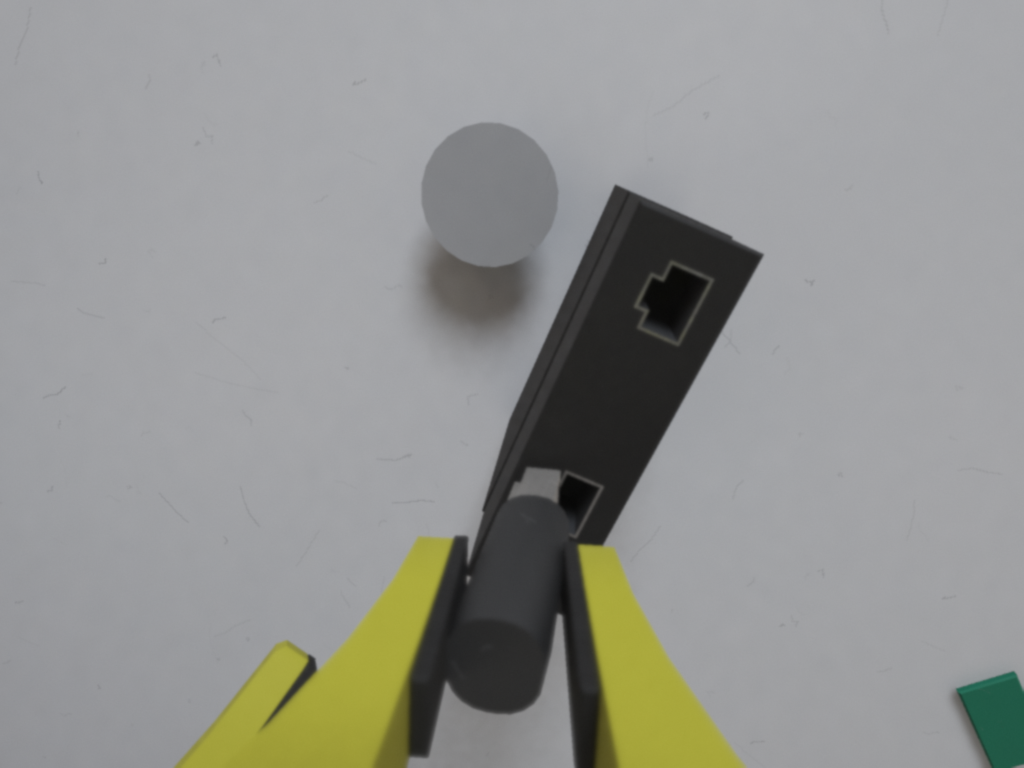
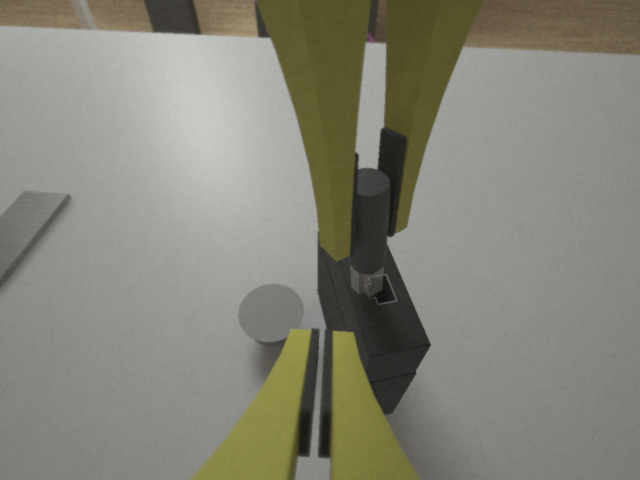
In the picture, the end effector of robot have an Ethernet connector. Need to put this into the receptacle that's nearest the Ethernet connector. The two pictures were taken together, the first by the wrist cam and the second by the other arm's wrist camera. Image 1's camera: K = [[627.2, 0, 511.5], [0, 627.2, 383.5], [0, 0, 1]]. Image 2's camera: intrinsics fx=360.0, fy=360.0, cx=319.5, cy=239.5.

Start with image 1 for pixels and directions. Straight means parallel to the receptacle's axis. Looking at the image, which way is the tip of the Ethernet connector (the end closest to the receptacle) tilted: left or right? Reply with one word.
right

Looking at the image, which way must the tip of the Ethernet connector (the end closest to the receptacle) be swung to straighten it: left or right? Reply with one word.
left

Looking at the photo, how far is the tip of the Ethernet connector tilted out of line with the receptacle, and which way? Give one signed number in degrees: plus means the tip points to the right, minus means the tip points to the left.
3°

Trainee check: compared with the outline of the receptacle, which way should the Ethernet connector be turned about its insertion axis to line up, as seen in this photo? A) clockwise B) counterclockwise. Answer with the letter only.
A

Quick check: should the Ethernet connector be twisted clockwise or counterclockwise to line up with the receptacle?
clockwise

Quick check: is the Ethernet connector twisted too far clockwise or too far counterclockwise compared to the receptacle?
counterclockwise

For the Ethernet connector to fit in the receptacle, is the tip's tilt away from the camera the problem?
Yes

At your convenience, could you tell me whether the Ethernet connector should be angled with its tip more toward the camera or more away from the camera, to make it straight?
Toward

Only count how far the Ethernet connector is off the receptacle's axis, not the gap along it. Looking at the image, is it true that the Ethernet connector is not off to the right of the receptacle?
Yes

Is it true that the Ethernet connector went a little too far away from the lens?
No
